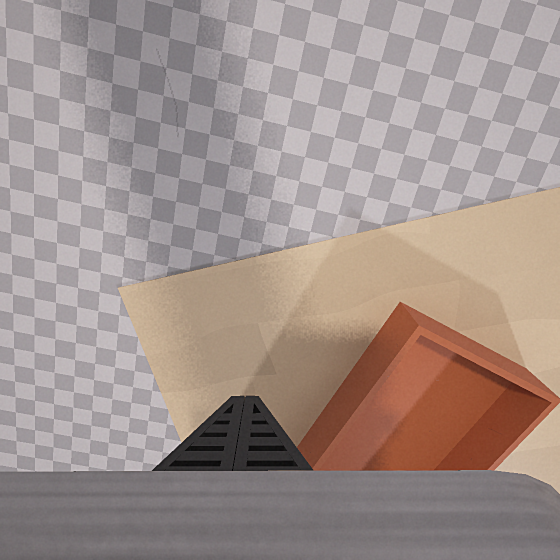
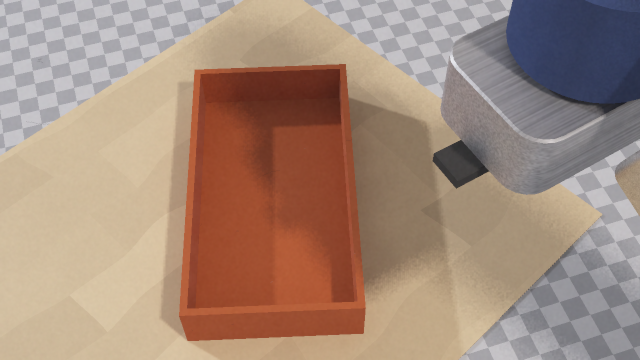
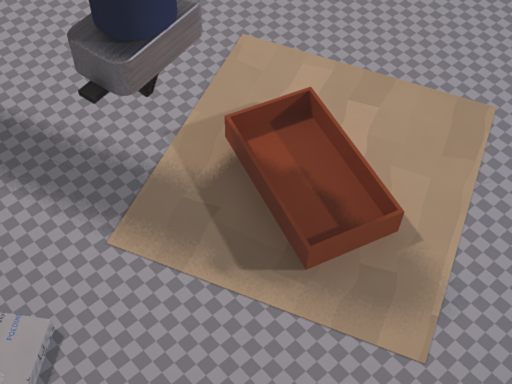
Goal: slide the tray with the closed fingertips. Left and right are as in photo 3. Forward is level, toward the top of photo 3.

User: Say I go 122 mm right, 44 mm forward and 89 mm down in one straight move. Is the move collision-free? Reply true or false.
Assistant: true
